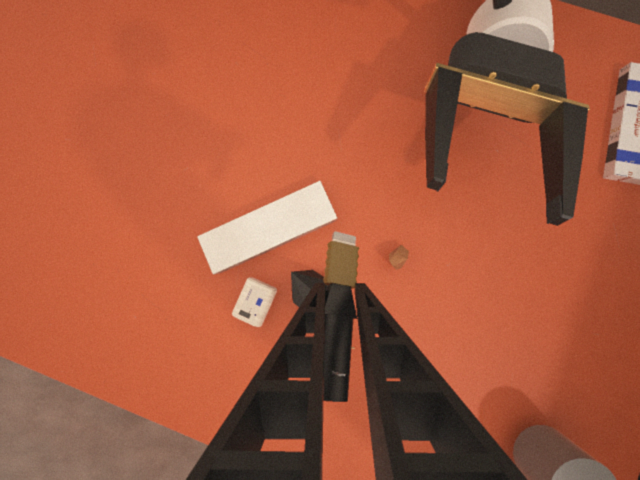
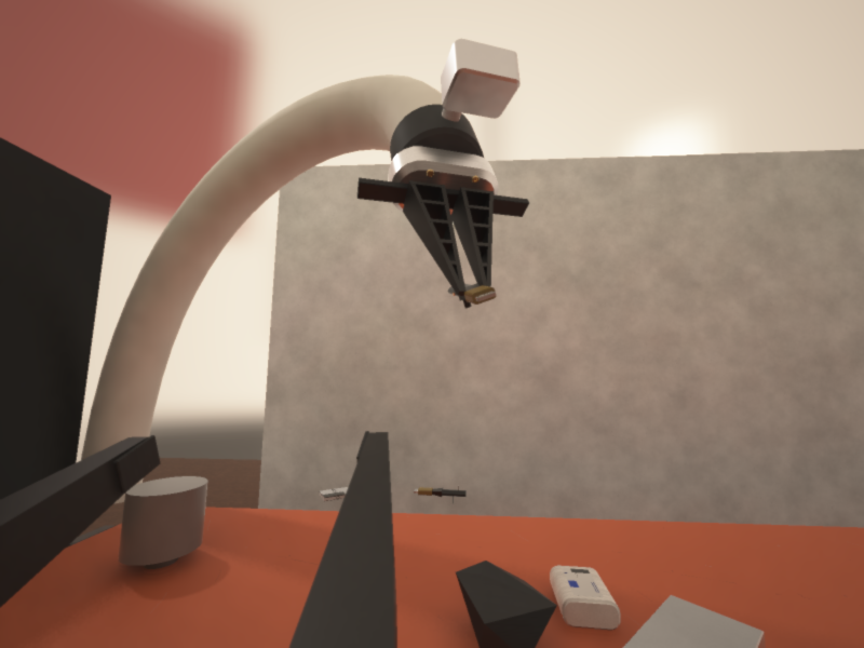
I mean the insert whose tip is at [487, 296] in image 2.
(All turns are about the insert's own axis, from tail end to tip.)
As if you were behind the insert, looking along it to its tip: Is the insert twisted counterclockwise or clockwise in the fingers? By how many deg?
clockwise, 21°
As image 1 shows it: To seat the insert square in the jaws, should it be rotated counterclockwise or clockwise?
counterclockwise
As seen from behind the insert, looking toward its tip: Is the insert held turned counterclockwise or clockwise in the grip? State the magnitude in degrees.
clockwise, 21°
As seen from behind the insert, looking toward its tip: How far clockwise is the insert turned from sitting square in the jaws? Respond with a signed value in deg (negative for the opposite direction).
21
